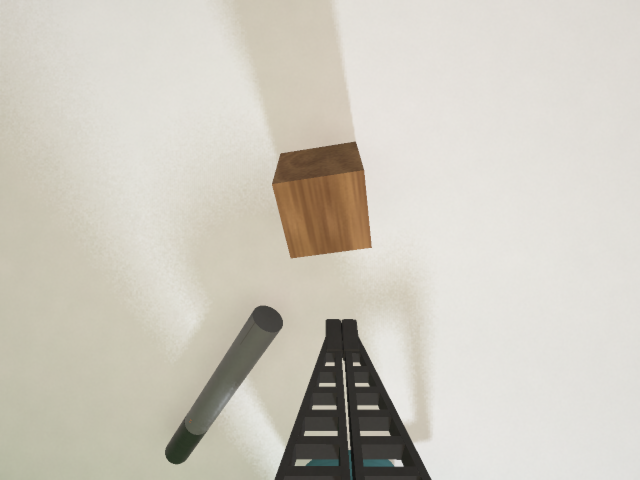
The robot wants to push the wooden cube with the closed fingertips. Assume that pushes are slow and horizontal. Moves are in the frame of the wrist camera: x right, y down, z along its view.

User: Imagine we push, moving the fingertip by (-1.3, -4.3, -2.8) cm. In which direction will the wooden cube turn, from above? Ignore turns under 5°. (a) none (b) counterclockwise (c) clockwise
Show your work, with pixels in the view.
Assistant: The push goes from (340, 324) to (306, 219).
In the view, it goes mostly up.
The center of mass is at (324, 198). Projected to the push's height, it's at (324, 209).
The push's line passes left of the center of mass.
Pushing up, left of the center of mass, turns it clockwise.
Answer: c
